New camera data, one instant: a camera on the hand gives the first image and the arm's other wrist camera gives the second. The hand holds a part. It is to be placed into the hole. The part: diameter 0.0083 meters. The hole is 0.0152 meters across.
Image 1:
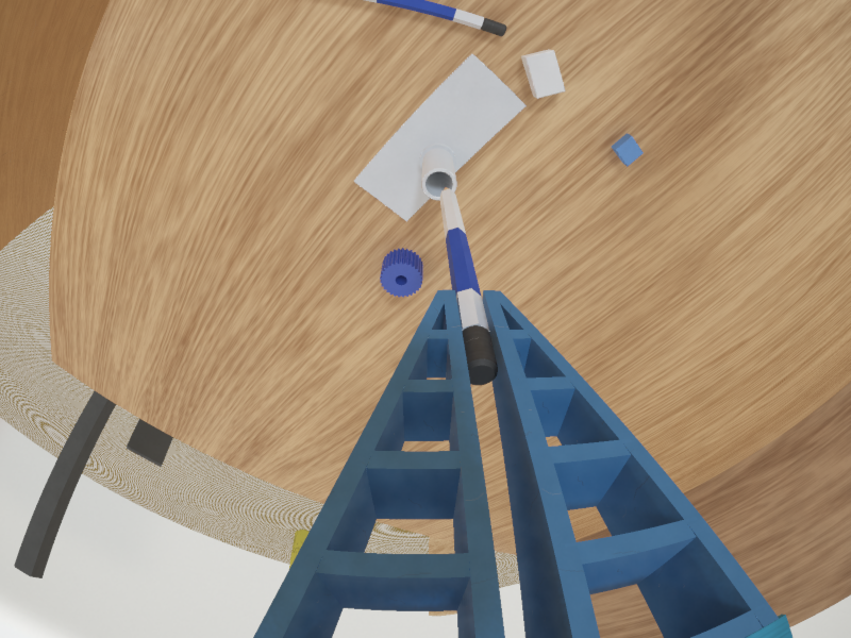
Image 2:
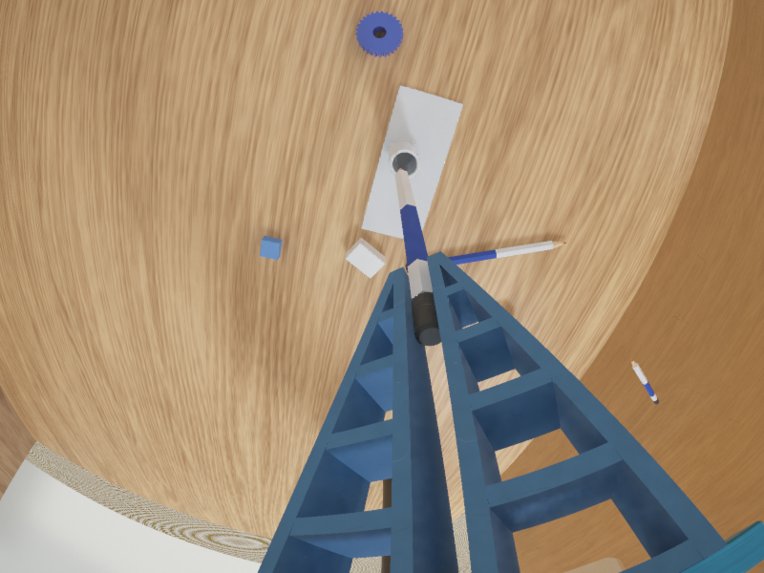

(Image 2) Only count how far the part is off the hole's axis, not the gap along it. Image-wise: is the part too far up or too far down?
Too far down
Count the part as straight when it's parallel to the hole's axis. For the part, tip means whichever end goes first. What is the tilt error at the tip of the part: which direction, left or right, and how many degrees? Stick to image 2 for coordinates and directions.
Left, 2°
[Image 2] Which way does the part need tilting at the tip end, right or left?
Right
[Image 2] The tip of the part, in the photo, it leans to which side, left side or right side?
left
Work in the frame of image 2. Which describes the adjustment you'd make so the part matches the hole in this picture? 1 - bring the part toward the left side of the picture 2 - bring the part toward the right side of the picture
2
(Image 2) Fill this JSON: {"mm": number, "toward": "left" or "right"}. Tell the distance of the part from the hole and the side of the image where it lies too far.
{"mm": 3.0, "toward": "left"}
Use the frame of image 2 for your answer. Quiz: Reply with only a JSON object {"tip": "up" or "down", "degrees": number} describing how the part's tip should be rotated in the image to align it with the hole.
{"tip": "down", "degrees": 5}
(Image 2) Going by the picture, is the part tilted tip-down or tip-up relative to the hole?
tip-up
